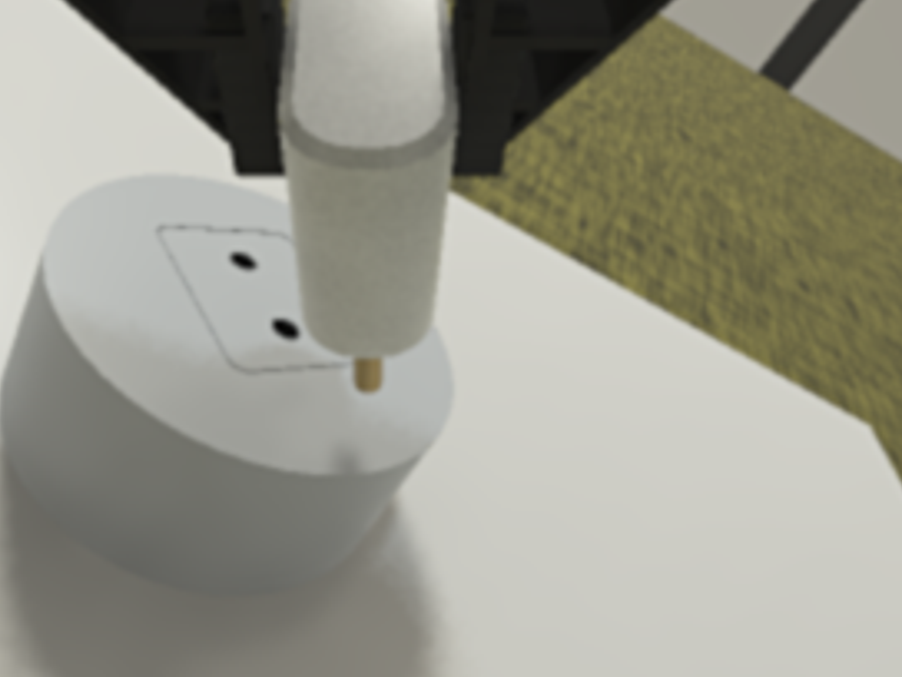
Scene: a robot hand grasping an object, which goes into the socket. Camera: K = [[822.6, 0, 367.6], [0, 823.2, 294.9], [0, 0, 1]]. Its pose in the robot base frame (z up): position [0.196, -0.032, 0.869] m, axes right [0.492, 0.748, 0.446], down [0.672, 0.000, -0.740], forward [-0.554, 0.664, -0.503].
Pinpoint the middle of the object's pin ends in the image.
[368, 330]

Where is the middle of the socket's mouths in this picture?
[263, 293]

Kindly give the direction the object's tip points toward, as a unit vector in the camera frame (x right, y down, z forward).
[0.00, 0.59, 0.81]

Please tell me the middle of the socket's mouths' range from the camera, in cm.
15.6 cm

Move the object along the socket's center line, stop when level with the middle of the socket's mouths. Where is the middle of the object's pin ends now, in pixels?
[322, 403]

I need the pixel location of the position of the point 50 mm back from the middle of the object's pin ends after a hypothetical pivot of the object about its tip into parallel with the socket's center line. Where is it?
[544, 45]

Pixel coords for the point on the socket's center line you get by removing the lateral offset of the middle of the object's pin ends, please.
[301, 221]

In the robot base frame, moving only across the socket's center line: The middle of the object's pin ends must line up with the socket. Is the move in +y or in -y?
+y

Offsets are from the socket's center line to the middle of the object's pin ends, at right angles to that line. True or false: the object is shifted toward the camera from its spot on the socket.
True

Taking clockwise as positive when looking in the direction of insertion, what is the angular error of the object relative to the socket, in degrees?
29°

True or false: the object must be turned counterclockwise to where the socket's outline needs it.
True

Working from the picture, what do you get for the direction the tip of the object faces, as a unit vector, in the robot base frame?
[-0.05, 0.54, -0.84]

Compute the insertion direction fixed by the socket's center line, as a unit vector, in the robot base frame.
[0.00, 0.00, -1.00]

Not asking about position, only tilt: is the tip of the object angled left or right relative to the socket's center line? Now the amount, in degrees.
right, 19°

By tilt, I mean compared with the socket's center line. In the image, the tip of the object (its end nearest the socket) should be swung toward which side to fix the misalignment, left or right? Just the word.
left

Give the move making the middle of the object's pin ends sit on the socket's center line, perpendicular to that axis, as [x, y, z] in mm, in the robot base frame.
[-27.5, 2.2, 0.0]

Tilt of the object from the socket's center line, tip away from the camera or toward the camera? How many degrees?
away, 27°

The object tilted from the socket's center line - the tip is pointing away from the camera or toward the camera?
away
